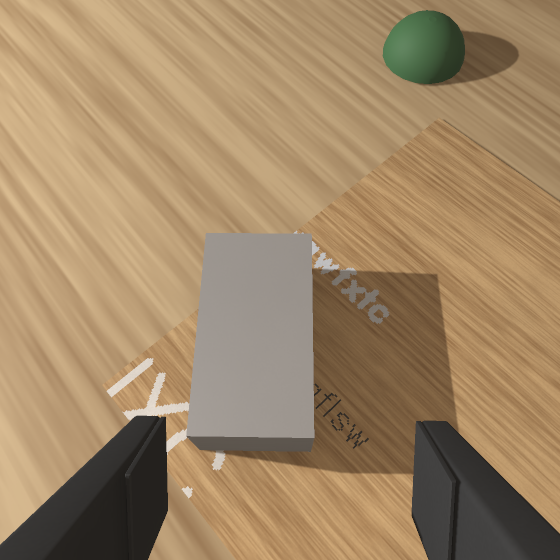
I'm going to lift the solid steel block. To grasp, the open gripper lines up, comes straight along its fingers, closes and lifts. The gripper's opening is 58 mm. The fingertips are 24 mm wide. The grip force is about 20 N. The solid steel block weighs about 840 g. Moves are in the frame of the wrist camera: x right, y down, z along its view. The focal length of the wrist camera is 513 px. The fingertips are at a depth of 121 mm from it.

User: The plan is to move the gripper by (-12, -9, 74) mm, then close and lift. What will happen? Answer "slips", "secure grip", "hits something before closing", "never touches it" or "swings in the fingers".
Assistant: secure grip

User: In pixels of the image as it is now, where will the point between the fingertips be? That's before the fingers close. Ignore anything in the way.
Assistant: (255, 372)
